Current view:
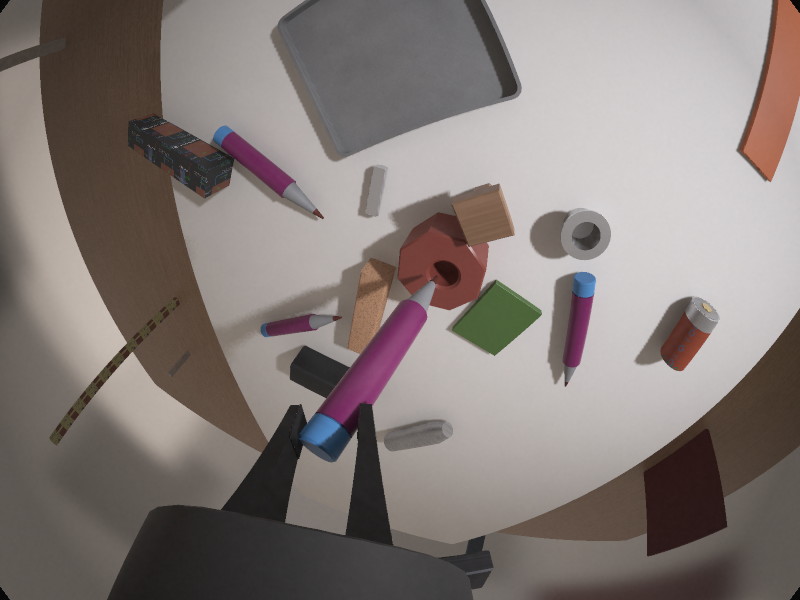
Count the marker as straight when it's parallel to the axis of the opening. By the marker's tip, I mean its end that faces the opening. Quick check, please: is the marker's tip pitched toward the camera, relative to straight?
Yes

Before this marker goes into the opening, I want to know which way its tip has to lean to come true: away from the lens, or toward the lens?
Away from the lens

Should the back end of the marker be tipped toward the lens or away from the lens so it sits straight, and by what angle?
Toward the lens, 3°

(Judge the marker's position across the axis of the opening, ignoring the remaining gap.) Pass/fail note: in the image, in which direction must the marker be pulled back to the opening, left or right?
Right

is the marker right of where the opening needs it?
no

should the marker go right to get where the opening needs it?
yes

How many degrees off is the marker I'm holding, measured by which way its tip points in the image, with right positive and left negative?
9°

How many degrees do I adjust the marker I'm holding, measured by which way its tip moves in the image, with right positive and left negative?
-9°

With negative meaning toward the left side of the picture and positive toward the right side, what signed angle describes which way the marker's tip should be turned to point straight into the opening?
-9°

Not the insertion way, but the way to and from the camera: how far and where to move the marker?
4.2 mm farther from the camera
